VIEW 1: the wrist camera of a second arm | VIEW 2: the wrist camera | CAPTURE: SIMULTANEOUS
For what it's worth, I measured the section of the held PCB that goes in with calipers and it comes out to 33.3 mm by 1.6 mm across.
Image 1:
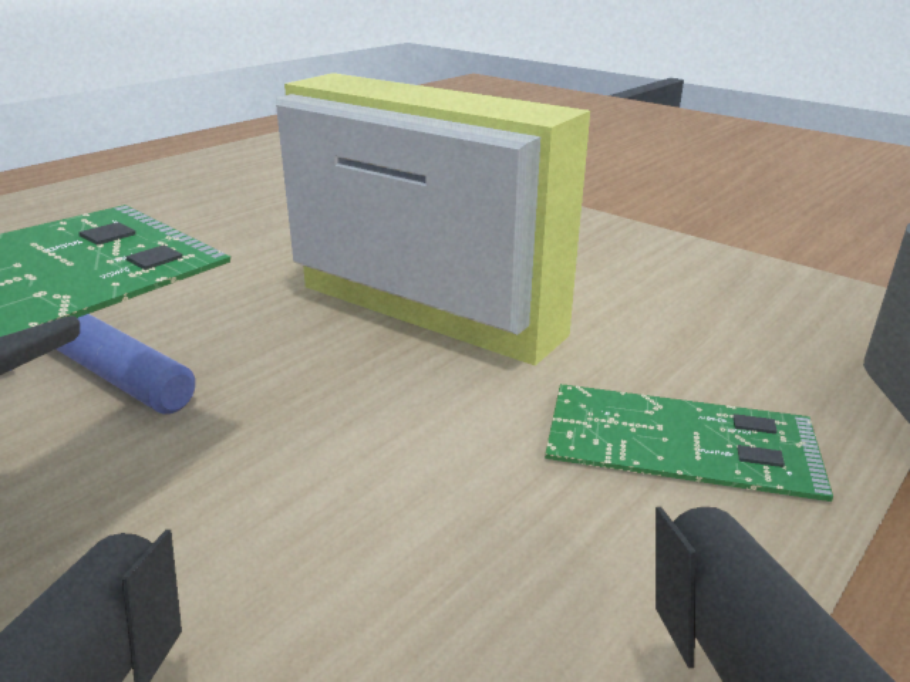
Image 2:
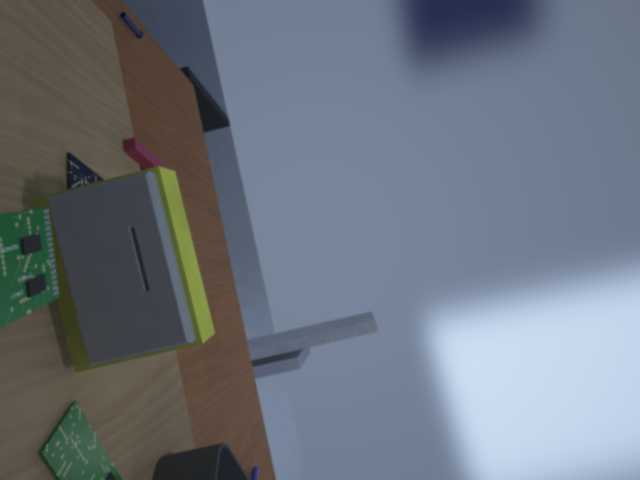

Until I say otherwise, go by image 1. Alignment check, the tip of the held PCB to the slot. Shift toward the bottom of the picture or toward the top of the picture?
down

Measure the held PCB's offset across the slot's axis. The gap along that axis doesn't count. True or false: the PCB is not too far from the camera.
False

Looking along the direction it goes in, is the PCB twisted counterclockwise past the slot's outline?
No.

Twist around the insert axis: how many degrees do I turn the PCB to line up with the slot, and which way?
12°, counterclockwise

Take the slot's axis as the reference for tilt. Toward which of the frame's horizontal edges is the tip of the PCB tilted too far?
Toward the bottom edge

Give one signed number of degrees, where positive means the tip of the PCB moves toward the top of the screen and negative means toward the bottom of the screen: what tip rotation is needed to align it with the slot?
3

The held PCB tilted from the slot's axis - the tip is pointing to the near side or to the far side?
far side

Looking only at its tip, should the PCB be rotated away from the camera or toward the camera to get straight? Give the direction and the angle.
Toward the camera, 10°
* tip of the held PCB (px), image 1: (177, 232)
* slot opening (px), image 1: (378, 170)
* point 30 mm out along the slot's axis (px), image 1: (307, 197)
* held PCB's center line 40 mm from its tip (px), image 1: (22, 277)
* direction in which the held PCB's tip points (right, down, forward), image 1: [0.44, -0.34, 0.83]
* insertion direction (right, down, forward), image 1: [0.57, -0.41, 0.72]
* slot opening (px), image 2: (139, 258)
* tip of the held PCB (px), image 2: (52, 252)
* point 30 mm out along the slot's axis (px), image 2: (108, 263)
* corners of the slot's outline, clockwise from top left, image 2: (129, 227), (133, 226), (149, 290), (145, 290)
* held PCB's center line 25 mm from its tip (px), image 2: (12, 266)
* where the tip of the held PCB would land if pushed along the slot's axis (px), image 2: (135, 244)
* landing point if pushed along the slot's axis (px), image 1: (359, 166)
